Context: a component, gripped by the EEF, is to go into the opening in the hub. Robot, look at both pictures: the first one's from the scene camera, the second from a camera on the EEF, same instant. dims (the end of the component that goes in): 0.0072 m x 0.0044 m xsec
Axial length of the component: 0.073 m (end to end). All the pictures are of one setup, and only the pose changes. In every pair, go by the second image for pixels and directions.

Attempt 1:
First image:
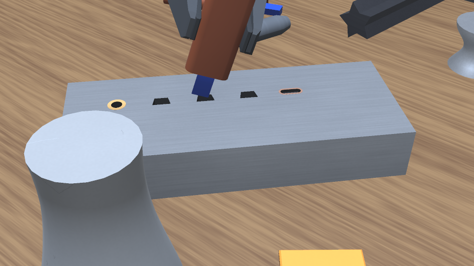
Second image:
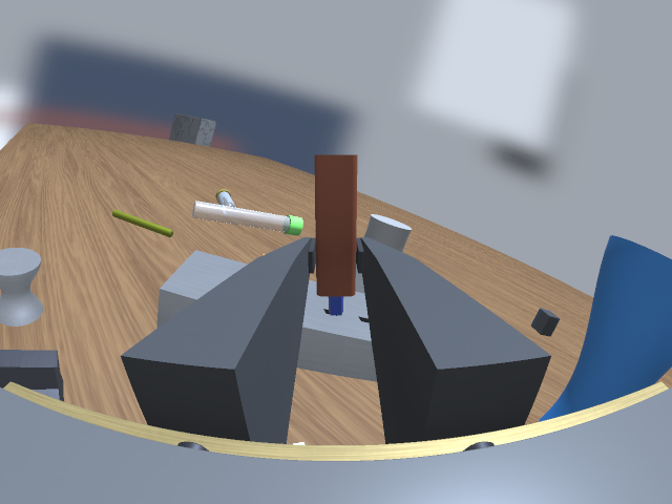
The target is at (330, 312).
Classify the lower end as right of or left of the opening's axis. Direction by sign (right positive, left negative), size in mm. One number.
2
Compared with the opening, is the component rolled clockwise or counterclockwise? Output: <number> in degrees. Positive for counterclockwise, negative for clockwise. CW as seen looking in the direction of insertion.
-6
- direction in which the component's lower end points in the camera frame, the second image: [0.00, 0.96, 0.29]
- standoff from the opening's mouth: 1 mm

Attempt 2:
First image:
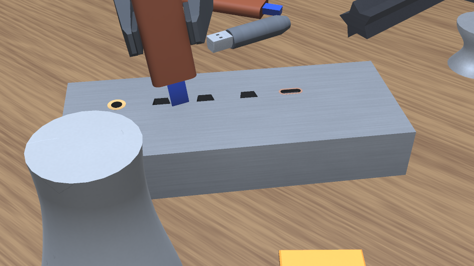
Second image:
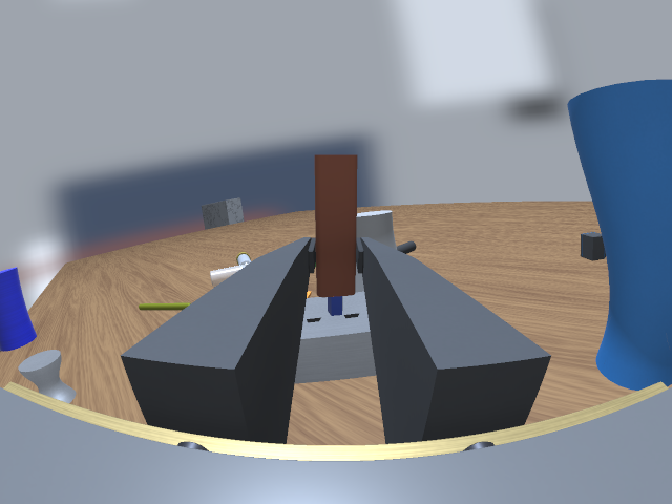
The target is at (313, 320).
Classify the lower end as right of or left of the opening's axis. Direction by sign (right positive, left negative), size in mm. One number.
11
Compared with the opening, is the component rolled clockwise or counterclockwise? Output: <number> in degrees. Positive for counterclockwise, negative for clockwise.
10
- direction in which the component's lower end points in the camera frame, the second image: [0.00, 0.96, 0.29]
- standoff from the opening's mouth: 1 mm

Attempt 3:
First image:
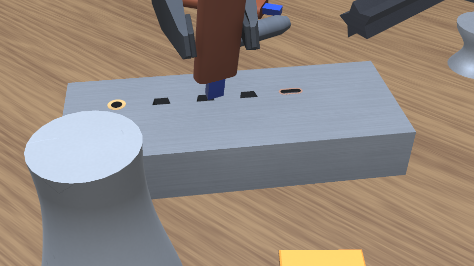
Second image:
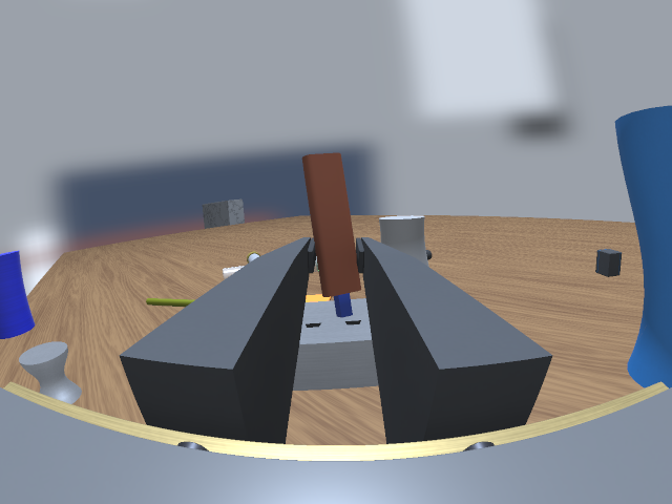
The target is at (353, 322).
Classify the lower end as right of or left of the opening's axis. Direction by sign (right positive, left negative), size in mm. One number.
-3
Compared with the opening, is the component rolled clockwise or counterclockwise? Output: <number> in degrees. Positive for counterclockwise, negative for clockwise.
20
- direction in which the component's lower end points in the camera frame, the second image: [0.15, 0.99, 0.03]
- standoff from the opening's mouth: 3 mm
